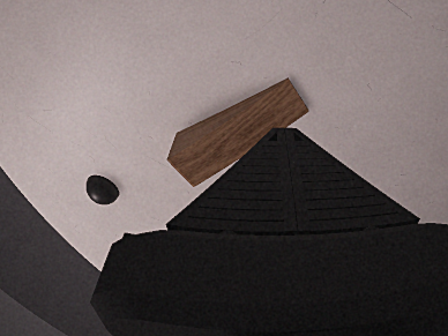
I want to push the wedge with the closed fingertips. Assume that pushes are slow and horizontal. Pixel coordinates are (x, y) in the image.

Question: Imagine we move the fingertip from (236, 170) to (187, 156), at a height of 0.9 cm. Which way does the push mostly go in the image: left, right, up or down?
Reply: left

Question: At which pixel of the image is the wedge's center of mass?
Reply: (223, 138)

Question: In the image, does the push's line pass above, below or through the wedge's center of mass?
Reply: Below it

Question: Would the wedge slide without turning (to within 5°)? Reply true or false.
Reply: false
